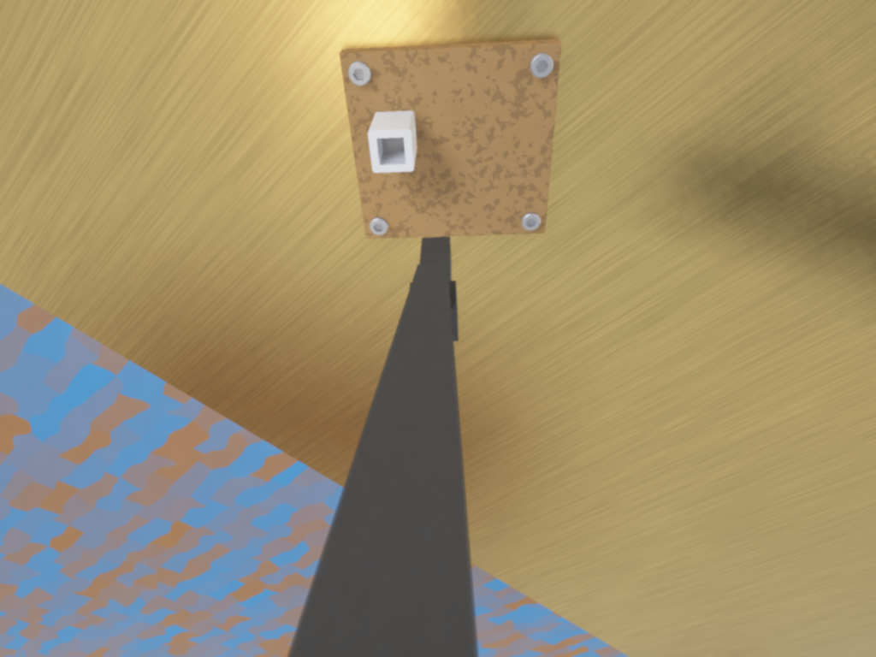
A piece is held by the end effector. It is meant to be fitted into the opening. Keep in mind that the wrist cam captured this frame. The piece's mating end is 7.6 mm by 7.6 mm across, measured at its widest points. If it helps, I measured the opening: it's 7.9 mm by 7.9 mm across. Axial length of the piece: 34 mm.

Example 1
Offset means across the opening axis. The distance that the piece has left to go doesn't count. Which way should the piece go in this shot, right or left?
It should go left.
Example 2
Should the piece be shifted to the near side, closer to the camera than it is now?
Yes
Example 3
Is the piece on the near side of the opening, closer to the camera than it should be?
No
